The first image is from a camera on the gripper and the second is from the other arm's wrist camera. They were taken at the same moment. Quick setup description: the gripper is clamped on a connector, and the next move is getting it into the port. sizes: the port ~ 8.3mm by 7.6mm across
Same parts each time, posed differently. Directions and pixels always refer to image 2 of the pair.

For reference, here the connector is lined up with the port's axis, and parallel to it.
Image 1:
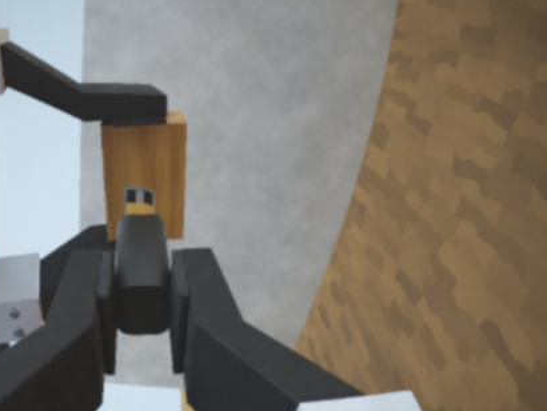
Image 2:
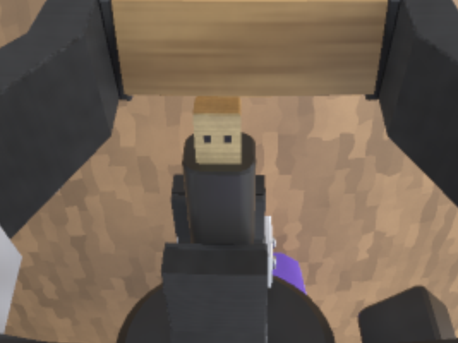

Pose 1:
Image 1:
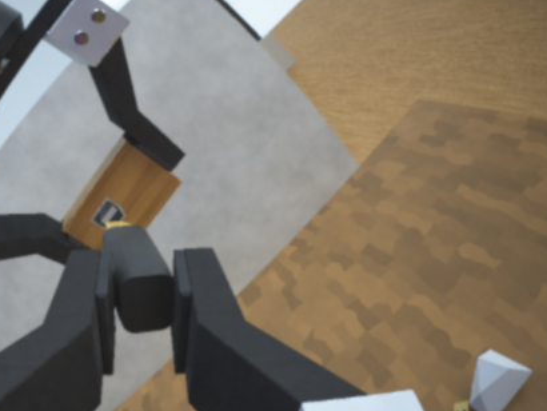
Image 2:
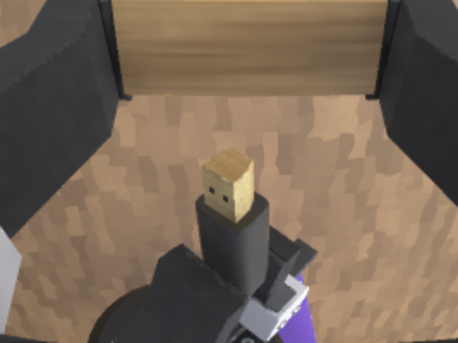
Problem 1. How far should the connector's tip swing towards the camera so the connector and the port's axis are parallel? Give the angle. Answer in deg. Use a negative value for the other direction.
-2

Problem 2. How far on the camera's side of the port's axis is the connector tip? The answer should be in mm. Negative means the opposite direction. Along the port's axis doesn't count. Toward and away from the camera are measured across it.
0.4

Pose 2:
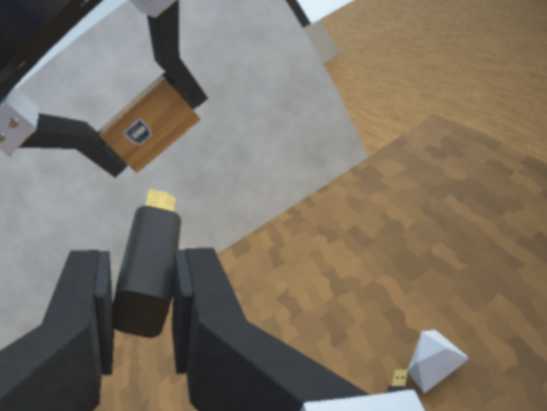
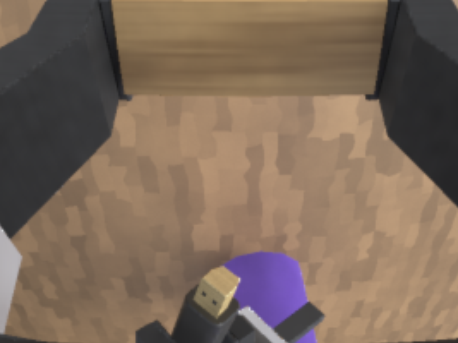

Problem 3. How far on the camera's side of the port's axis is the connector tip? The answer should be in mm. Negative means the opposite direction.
-3.5

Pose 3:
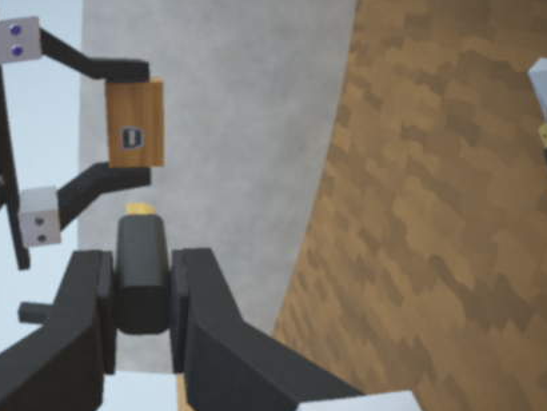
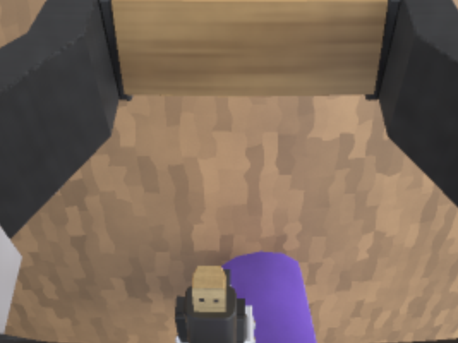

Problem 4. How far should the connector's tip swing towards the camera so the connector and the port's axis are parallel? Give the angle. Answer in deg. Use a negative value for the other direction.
1

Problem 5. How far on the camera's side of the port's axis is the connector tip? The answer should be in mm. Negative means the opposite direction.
-1.8

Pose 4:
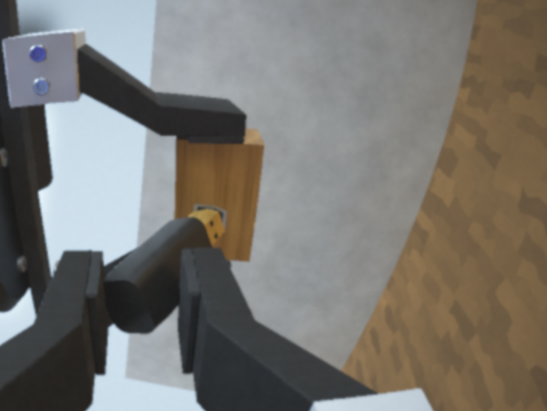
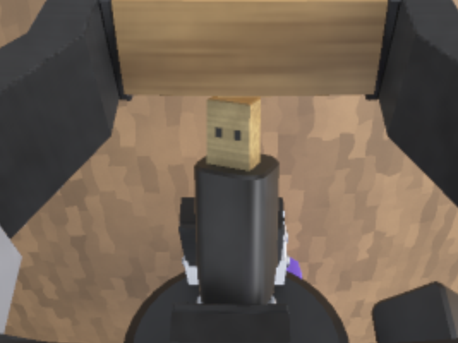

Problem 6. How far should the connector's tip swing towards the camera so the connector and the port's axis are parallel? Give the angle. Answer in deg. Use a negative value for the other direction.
24

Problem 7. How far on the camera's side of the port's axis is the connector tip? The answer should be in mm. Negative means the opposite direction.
0.2

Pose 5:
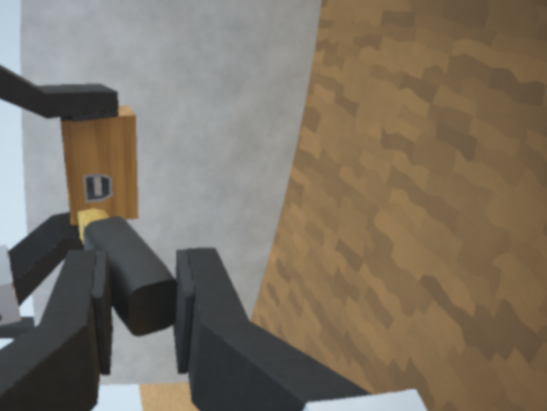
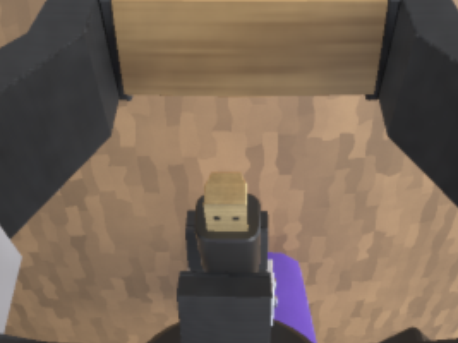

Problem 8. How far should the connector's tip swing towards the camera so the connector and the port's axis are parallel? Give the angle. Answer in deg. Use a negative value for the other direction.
-13

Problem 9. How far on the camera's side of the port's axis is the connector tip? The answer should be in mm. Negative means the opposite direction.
4.0
